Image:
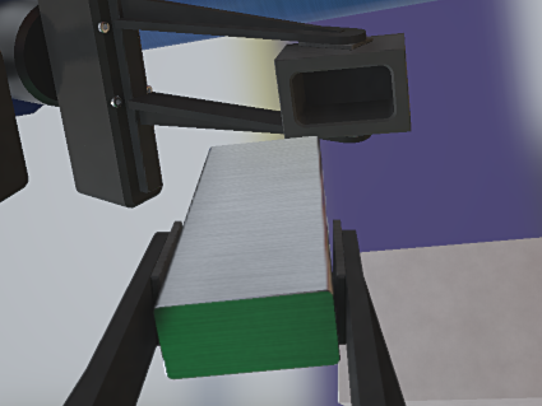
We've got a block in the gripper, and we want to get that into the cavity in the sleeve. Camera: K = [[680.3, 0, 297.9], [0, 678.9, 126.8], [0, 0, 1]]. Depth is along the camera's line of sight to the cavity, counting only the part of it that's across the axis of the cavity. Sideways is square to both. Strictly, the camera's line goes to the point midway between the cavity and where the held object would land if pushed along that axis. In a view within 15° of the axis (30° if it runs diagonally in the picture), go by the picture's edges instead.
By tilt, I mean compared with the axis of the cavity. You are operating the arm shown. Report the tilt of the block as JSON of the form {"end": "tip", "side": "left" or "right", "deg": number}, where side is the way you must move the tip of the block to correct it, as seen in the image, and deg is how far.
{"end": "tip", "side": "right", "deg": 8}
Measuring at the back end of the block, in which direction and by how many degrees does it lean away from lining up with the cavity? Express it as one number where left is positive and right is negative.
-8°
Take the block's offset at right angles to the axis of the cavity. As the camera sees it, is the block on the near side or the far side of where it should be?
the far side
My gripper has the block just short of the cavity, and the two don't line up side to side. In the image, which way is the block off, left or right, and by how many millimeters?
Left, 13.2 mm
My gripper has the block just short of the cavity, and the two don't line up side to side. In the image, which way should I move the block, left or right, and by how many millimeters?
Right, 13.2 mm
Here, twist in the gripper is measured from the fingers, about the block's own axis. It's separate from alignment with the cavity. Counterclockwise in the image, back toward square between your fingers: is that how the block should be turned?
No
